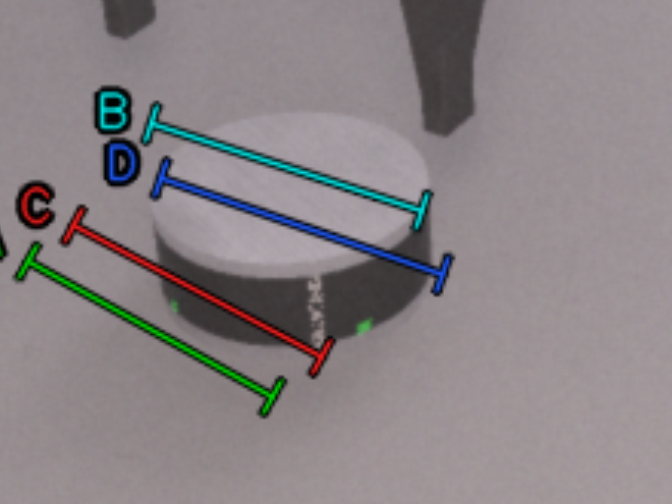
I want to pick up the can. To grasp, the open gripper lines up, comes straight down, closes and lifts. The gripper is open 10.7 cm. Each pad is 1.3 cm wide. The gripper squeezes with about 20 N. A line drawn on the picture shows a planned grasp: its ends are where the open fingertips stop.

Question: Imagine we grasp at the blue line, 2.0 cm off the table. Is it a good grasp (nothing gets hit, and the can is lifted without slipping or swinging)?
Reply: Yes
